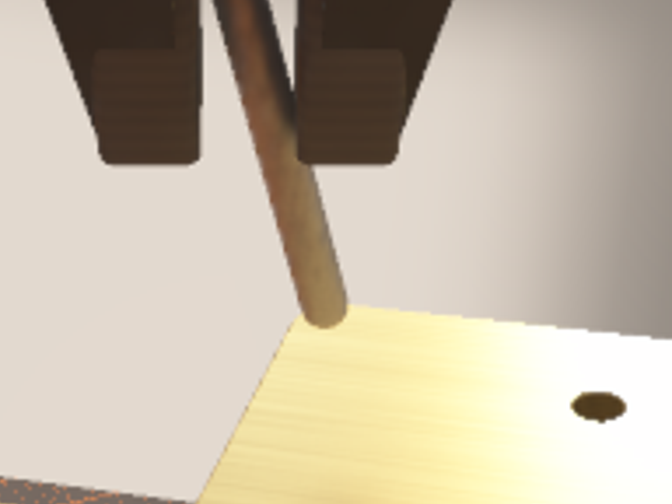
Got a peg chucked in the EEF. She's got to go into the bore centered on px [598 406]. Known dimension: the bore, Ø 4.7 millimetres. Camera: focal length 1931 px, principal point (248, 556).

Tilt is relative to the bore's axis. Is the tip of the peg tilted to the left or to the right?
The tip is tilted to the right.
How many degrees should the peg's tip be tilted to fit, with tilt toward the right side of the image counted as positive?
-10°
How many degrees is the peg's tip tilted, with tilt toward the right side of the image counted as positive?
10°
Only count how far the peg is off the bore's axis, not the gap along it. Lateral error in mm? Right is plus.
-24.5 mm
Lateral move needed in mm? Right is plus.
24.5 mm
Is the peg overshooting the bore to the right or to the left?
left
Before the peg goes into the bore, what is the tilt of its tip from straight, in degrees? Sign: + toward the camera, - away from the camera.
-6°
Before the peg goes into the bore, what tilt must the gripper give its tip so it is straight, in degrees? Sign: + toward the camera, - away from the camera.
+6°
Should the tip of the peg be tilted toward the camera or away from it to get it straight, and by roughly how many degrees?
Toward the camera, 6°
